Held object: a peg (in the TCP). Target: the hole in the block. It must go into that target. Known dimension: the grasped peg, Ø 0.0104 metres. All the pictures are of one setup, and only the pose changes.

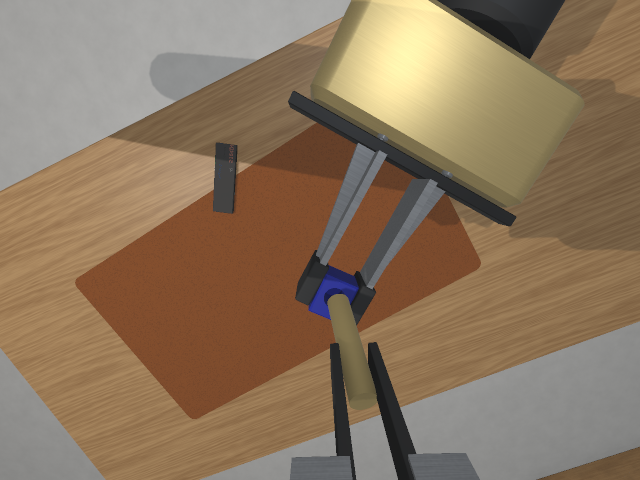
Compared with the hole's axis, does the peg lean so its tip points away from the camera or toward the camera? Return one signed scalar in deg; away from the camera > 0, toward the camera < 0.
-21
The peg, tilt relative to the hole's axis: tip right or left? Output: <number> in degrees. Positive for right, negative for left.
-4
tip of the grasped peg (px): [338, 301]

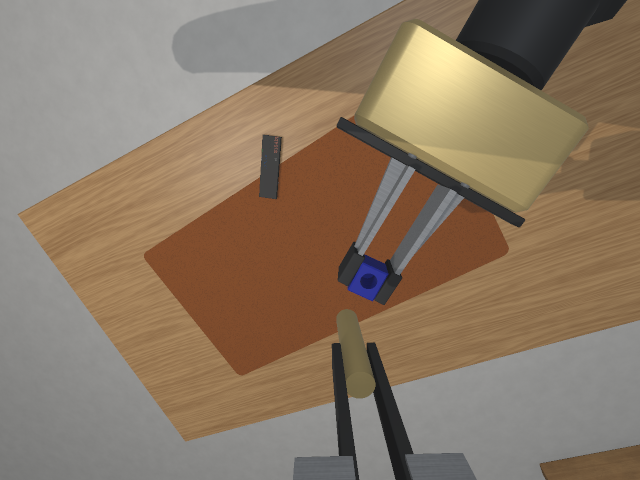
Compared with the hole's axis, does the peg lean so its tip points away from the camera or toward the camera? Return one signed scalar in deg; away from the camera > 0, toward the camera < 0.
4
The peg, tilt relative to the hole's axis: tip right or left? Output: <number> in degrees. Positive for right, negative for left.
-6
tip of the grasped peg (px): [346, 318]

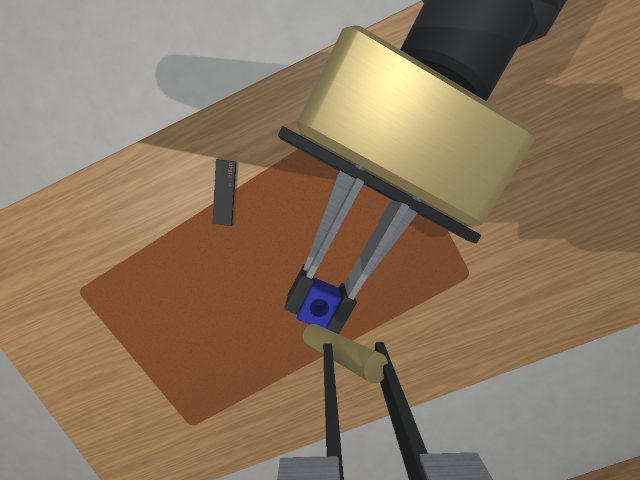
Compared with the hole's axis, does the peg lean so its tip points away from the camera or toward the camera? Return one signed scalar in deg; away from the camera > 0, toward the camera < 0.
13
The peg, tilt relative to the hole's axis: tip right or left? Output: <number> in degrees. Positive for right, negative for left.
-27
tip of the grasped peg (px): [312, 334]

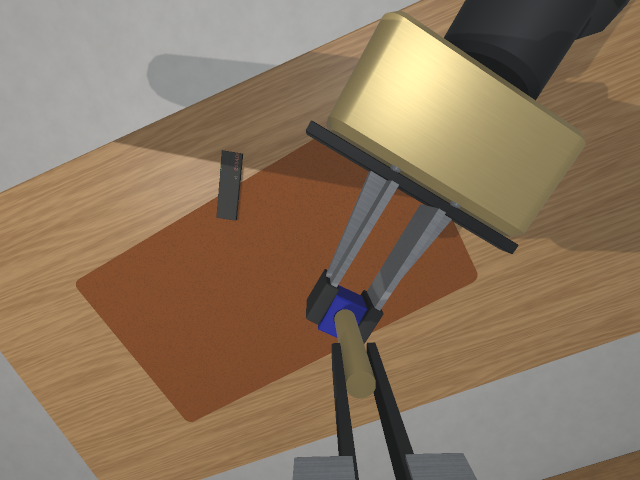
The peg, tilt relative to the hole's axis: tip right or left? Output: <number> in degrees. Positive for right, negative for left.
-1
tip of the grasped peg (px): [344, 319]

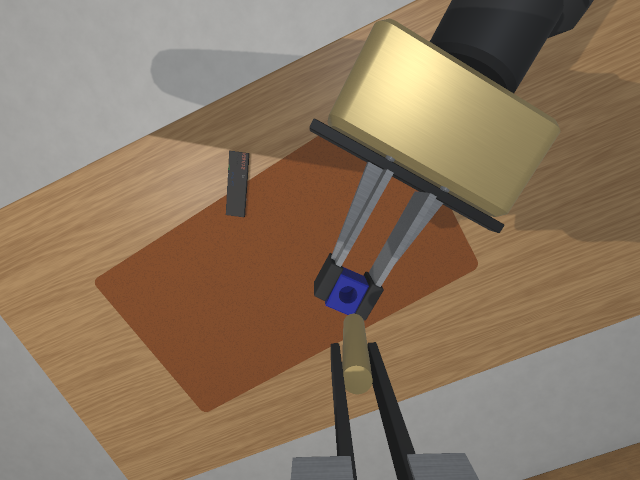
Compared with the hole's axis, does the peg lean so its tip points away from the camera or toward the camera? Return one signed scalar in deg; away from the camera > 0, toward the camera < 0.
6
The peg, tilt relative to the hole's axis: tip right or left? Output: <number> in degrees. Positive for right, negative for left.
4
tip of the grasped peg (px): [353, 323]
